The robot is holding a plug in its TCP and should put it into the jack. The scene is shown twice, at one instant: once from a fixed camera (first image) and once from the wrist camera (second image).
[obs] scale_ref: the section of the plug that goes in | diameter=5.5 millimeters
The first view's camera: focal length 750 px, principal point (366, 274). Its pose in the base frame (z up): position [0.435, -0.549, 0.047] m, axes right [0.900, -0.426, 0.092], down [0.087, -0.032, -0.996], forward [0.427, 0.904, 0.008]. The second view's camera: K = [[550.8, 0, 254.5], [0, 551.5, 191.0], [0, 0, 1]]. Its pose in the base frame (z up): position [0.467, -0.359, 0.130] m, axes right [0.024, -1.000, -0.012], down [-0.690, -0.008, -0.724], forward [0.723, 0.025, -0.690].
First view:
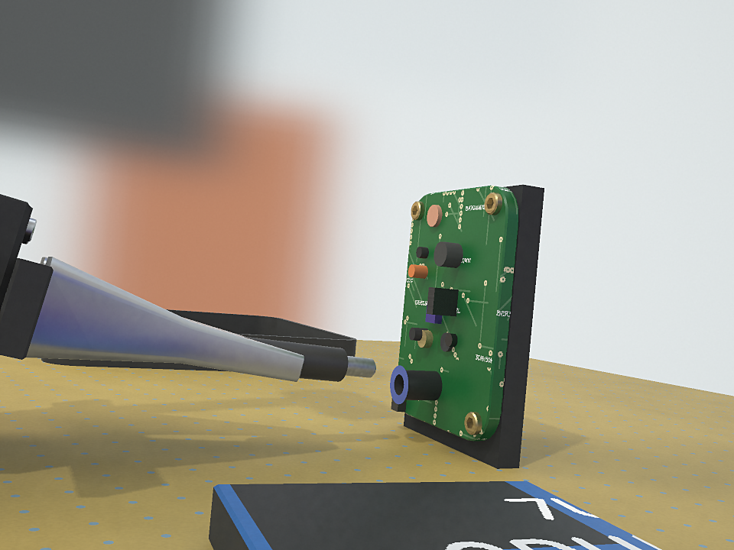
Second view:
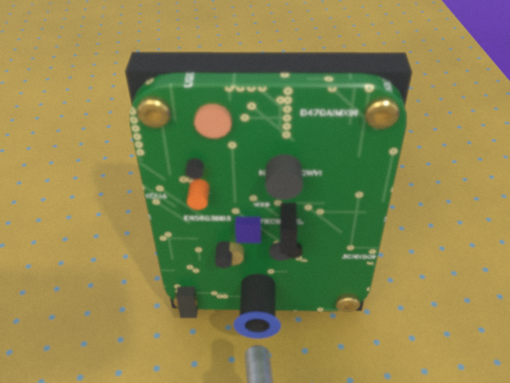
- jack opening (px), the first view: (399, 384)
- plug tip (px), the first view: (372, 368)
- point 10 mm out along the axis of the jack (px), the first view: (368, 383)
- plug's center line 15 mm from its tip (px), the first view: (326, 363)
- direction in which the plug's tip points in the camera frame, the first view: [0.84, 0.15, 0.52]
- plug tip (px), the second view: (256, 350)
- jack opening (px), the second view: (257, 325)
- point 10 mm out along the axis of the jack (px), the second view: (256, 364)
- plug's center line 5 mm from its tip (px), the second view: (258, 370)
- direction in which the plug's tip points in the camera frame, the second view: [-0.08, -0.63, 0.77]
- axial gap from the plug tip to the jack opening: 9 mm
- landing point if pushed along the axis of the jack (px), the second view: (257, 314)
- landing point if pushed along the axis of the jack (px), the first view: (400, 369)

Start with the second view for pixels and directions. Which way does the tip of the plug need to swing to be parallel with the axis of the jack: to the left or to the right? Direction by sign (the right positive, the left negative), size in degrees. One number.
6

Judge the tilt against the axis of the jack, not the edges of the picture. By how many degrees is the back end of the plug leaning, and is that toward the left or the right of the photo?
6°, toward the right.

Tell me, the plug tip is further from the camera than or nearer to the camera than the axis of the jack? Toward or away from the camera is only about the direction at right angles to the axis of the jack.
nearer

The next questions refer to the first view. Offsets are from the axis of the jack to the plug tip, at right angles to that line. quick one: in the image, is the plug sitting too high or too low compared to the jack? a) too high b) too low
a

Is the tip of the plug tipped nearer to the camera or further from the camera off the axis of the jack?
further

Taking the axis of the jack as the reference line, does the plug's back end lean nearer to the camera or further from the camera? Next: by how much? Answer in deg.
nearer, 7 degrees
